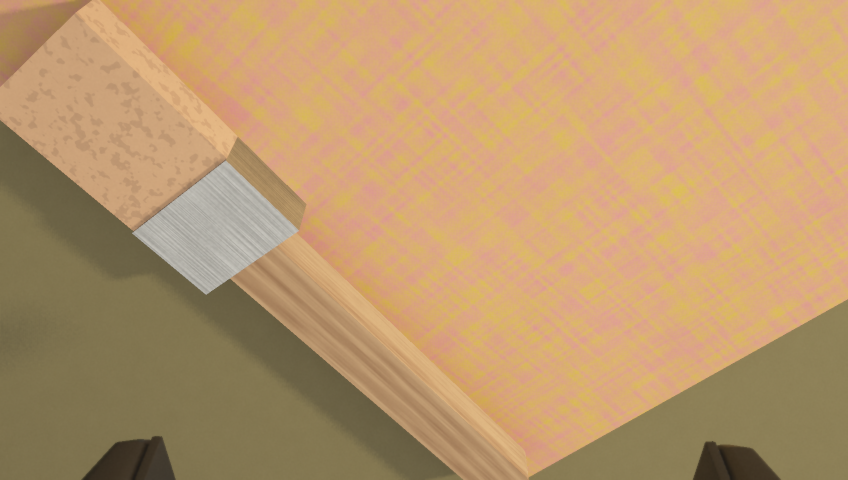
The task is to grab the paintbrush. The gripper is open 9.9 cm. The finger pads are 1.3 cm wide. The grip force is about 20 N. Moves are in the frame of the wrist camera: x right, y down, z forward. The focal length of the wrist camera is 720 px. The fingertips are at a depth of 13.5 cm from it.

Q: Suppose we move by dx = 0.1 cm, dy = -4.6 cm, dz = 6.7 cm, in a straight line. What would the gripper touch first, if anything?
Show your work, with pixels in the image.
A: Path of the gripper's tip: (432, 460) to (433, 223)
Height above the table: 8.0 cm to -0.1 cm
After 6.7 cm, a finger hits the paintbrush at (248, 265).
Answer: The paintbrush
